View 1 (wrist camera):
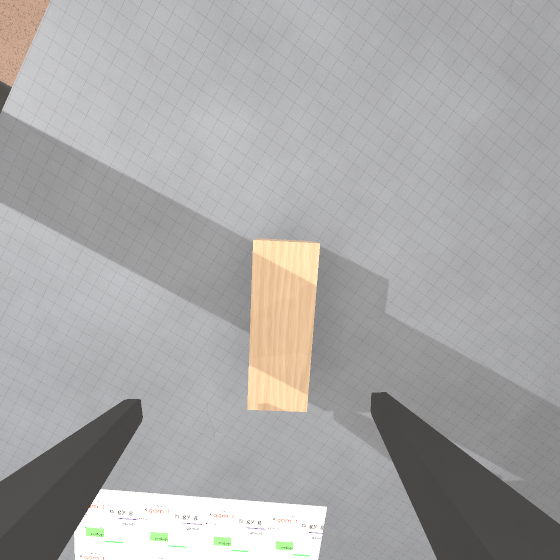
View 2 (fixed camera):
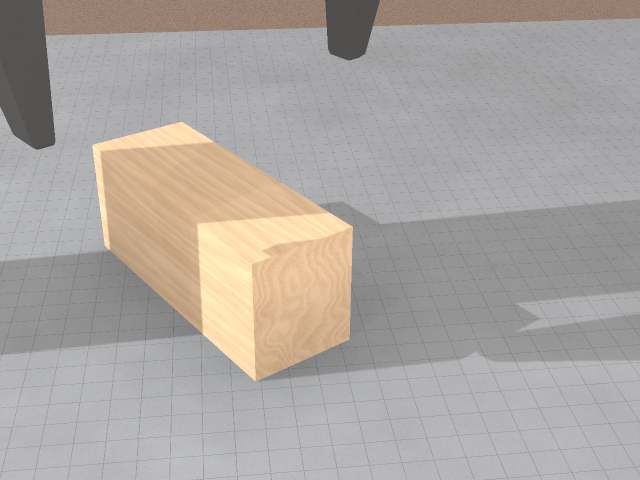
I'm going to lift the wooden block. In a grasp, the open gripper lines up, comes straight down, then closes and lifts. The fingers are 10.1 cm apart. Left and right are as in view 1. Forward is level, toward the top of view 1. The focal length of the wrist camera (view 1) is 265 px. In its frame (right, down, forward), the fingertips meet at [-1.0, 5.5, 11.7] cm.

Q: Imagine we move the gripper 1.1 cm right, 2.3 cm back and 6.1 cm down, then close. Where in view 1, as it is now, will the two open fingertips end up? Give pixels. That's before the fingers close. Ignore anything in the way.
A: [206, 380] and [354, 376]

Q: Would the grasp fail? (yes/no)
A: no

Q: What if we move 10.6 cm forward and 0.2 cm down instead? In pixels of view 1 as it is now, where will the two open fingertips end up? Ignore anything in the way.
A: [118, 151] and [386, 146]

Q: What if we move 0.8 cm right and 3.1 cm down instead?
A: [184, 371] and [365, 367]
